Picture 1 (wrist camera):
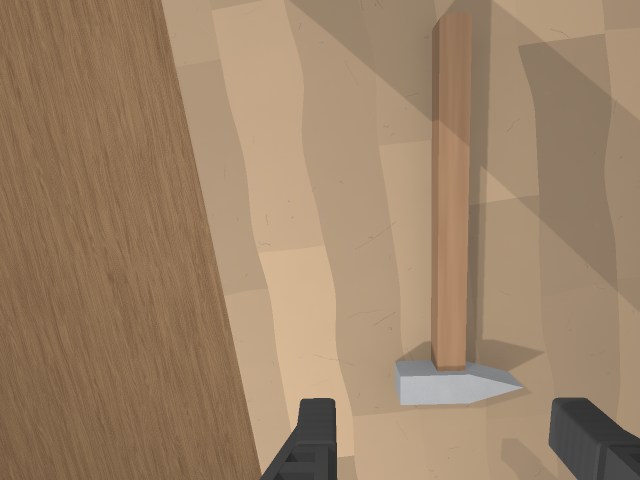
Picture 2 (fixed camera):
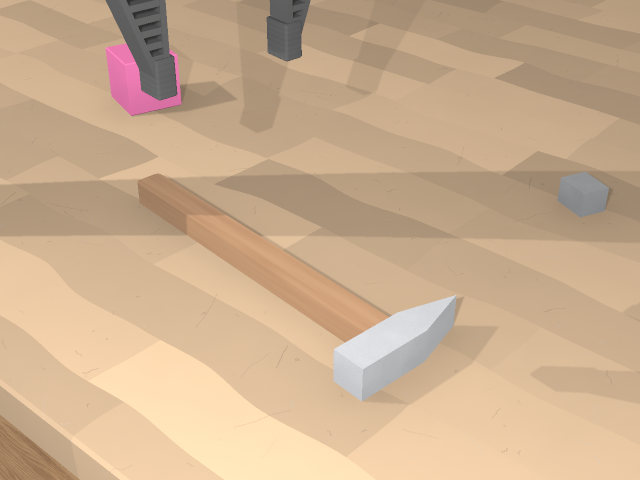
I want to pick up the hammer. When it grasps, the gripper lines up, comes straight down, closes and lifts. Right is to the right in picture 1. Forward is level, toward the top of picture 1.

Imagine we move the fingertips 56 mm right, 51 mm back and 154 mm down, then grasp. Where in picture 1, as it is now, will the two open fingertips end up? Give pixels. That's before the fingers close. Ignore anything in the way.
(408, 350) and (494, 349)

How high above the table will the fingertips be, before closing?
6 mm

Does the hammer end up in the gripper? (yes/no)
yes

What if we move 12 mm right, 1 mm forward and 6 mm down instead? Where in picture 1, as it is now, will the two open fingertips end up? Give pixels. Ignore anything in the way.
(373, 407) and (576, 407)

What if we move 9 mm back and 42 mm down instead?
(333, 376) and (486, 376)

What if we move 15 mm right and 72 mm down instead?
(362, 327) and (491, 326)

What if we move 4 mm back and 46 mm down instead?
(333, 360) and (482, 360)

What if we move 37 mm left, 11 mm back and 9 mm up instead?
(204, 473) and (428, 474)

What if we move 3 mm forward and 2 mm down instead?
(335, 410) and (546, 410)
